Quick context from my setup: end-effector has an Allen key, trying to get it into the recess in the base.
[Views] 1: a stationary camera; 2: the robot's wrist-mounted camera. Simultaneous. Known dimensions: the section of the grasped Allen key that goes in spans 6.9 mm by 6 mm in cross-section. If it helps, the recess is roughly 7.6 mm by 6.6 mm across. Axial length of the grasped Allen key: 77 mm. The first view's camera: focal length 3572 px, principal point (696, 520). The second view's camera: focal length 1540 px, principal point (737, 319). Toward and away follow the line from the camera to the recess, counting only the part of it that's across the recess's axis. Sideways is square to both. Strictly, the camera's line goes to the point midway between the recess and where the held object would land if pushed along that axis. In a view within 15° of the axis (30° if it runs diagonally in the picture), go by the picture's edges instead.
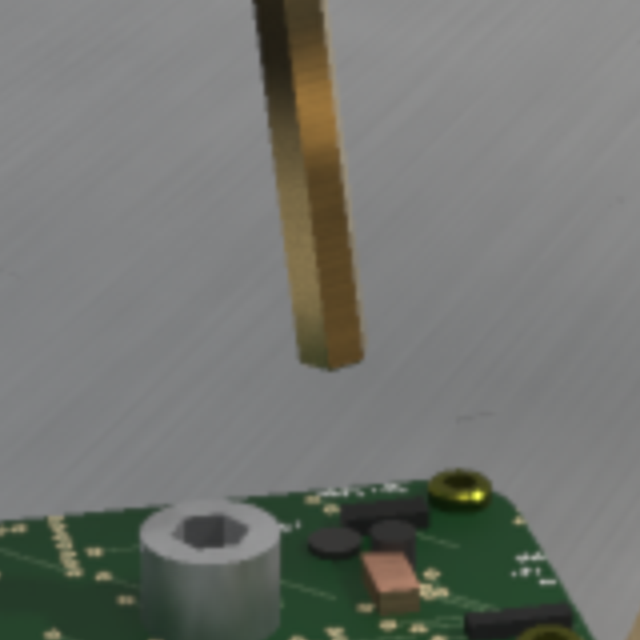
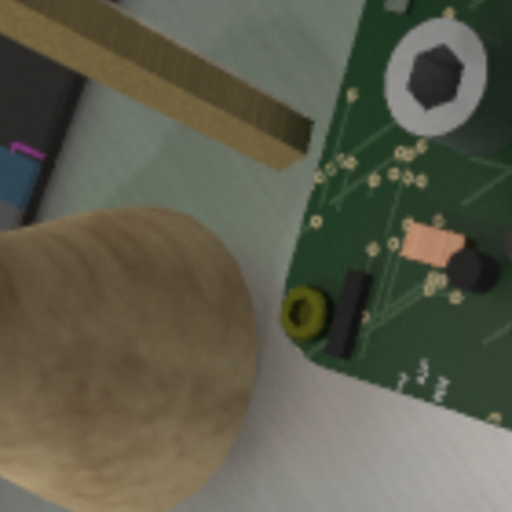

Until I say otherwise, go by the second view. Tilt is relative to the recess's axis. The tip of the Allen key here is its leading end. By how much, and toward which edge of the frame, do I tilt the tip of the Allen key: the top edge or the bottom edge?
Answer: 7° toward the top edge

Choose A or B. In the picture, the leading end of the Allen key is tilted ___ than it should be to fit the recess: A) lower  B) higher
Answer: A

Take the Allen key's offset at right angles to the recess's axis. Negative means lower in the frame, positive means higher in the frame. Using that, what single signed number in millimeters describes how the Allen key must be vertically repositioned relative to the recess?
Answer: +11.5 mm

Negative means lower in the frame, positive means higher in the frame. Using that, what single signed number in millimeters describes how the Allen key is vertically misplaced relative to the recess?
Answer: -11.5 mm

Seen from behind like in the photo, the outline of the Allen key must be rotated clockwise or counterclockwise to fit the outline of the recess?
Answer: clockwise
